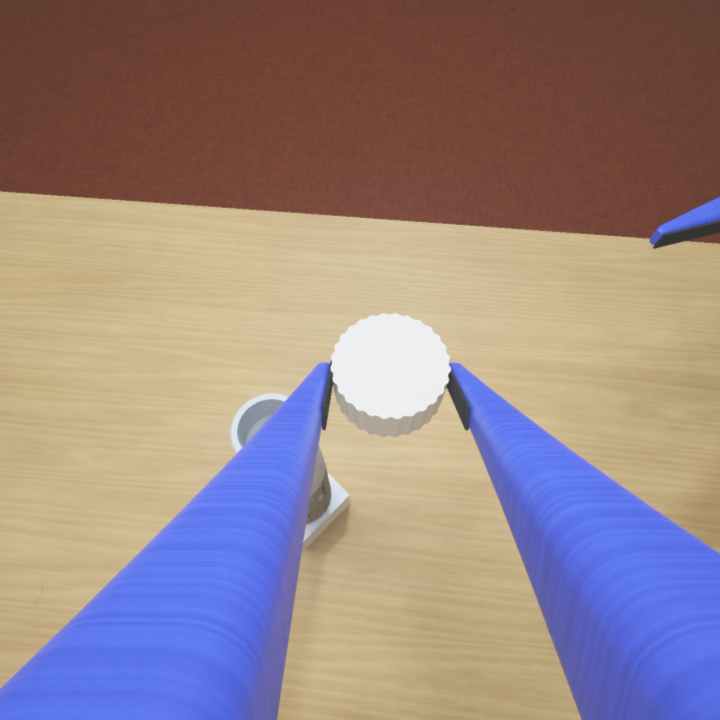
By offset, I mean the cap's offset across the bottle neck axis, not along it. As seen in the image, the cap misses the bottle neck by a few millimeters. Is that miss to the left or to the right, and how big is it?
To the right, 36.5 mm
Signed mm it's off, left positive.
-36.5 mm
